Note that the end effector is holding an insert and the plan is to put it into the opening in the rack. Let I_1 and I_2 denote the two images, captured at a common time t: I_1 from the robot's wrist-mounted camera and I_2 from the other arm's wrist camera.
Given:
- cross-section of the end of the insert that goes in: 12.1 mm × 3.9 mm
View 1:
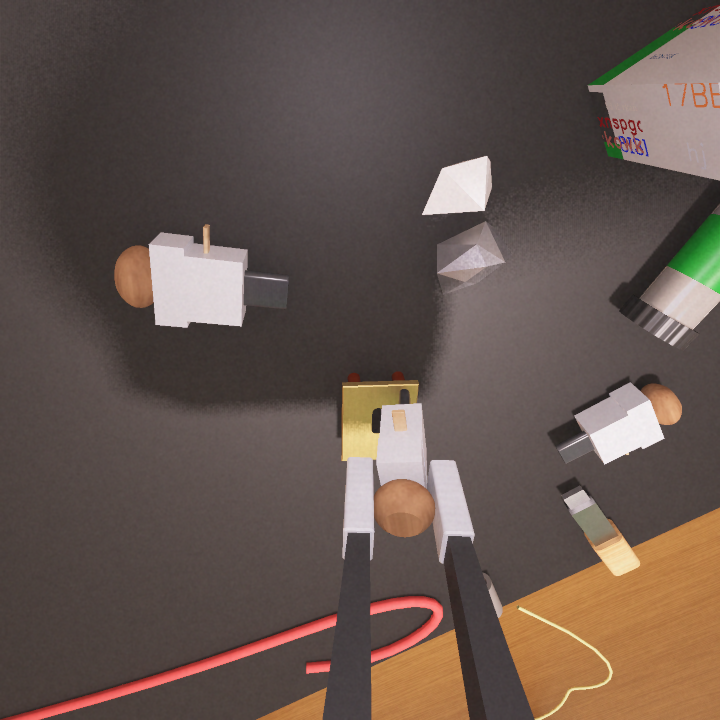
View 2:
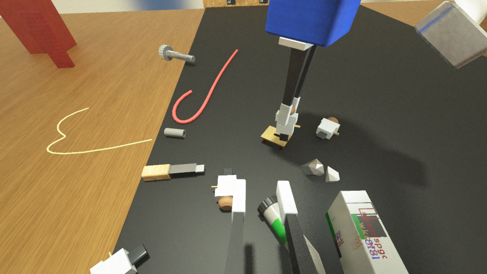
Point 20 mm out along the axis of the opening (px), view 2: (279, 125)
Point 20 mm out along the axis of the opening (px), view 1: (385, 456)
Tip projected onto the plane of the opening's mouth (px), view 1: (403, 393)
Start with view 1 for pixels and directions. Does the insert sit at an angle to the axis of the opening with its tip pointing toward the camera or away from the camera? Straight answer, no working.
Toward
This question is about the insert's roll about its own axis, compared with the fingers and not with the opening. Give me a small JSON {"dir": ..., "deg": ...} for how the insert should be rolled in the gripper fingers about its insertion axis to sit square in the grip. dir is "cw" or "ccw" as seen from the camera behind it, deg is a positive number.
{"dir": "cw", "deg": 10.9}
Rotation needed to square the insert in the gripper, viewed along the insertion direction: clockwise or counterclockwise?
Clockwise
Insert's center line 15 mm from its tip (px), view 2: (284, 131)
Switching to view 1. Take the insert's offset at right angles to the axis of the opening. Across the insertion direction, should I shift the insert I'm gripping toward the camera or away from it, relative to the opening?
I should shift it away from the camera.
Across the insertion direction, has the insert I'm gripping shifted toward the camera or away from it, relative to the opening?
It has shifted toward the camera.
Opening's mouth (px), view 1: (377, 421)
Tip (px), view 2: (283, 140)
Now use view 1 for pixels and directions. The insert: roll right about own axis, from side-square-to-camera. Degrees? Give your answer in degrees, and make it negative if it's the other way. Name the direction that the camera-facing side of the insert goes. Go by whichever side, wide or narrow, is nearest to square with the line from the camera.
-6.6
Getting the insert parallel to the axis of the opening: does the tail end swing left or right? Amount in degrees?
12.0 degrees right
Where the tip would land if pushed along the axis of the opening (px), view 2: (283, 142)
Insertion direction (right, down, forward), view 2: [0.02, 0.72, 0.70]
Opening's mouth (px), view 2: (277, 135)
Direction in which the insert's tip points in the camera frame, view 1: [0.10, -0.59, 0.80]
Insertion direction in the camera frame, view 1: [-0.10, -0.52, 0.85]
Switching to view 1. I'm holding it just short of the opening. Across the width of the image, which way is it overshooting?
To the right.
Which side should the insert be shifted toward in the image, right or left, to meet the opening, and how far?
Left, 12.2 mm
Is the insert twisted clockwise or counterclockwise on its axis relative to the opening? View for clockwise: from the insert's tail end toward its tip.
Counterclockwise
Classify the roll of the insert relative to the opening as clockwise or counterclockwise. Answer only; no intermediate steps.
Counterclockwise
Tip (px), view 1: (405, 400)
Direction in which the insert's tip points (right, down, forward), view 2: [0.00, 0.85, 0.53]
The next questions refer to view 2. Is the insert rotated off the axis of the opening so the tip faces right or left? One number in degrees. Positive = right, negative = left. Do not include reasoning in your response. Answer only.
1.6
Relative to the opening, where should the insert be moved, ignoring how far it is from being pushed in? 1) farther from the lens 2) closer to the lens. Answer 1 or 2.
1
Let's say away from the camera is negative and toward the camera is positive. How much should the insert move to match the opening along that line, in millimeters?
-12.9 mm
